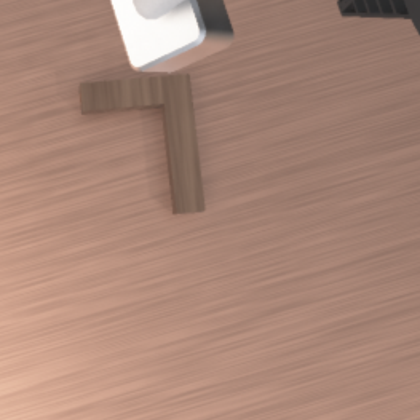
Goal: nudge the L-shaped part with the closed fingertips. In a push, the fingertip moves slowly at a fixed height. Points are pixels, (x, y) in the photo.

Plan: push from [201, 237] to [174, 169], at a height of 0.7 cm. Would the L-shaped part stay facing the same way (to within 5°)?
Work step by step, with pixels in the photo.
In the photo, it goes mostly up.
The center of mass is at [158, 126].
The push's line passes through the center of mass.
Pushing up, through the center of mass, slides it with almost no turn.
Answer: Yes
